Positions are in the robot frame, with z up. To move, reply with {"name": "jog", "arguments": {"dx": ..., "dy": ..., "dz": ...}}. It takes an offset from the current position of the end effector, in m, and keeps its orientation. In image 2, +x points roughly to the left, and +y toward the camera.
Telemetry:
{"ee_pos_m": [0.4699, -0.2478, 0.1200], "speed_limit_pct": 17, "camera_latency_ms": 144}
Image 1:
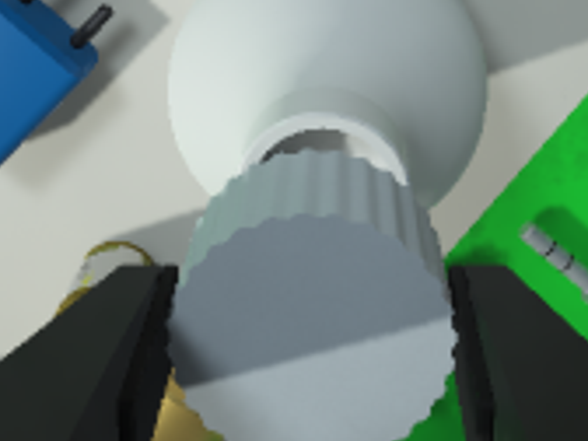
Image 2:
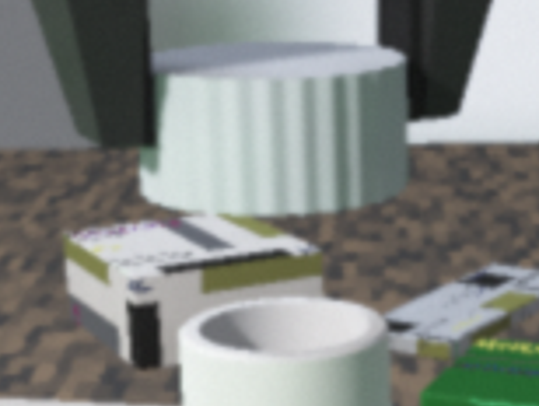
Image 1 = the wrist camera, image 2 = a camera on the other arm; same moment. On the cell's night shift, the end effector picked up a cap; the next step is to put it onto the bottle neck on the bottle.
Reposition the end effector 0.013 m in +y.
{"name": "jog", "arguments": {"dx": 0.0000, "dy": 0.0130, "dz": 0.0000}}
